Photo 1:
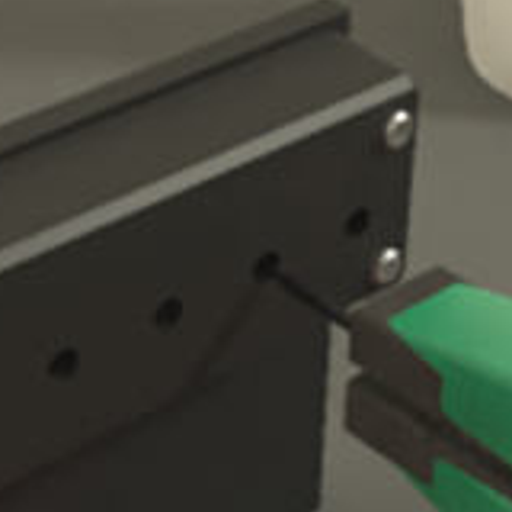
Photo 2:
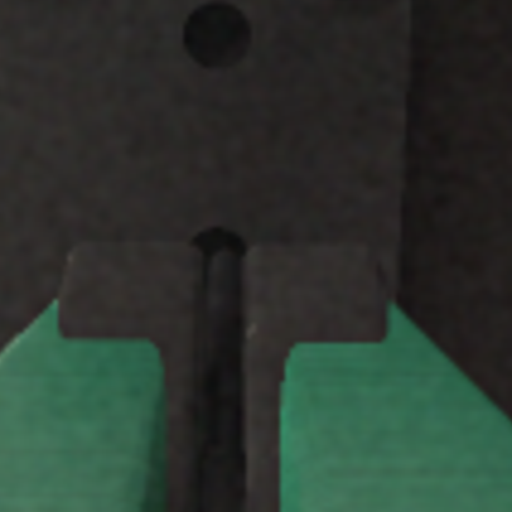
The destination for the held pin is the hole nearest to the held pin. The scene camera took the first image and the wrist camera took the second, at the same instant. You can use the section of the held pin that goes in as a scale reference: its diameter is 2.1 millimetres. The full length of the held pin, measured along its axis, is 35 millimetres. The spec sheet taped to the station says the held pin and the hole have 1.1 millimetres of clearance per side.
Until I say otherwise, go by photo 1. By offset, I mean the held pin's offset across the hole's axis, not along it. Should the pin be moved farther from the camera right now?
No
